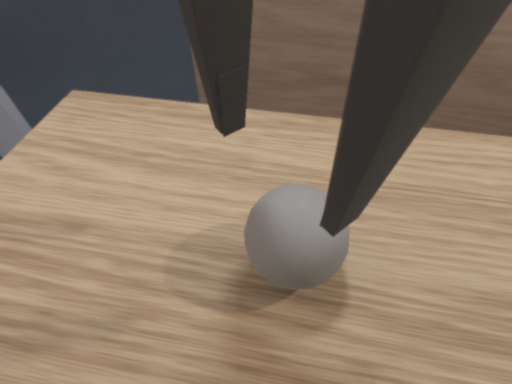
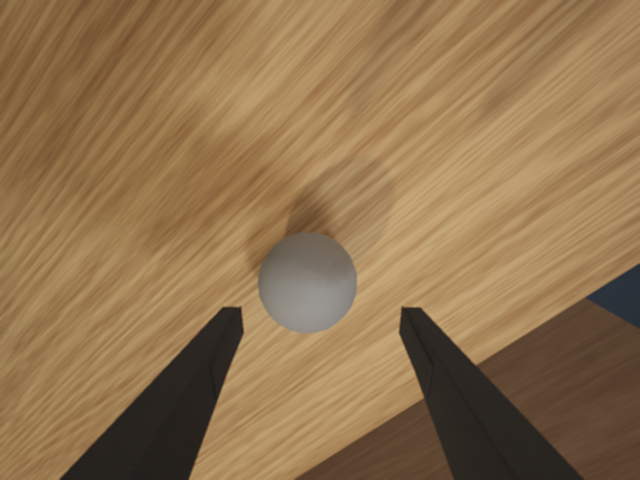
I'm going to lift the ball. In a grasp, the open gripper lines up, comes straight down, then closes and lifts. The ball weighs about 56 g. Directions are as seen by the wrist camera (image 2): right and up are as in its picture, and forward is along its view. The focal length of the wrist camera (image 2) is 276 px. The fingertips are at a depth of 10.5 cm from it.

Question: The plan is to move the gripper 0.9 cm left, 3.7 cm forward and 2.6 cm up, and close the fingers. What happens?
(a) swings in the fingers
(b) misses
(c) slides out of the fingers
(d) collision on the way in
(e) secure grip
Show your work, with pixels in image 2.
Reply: Open fingertips: (245, 248) and (362, 248)
Their height above the table: 3.7 cm
Way in: clear.
The fingers overlap it by 1.3 cm from their tips.
They meet a corner or a slope.
That's too steep for friction to hold.
Answer: c
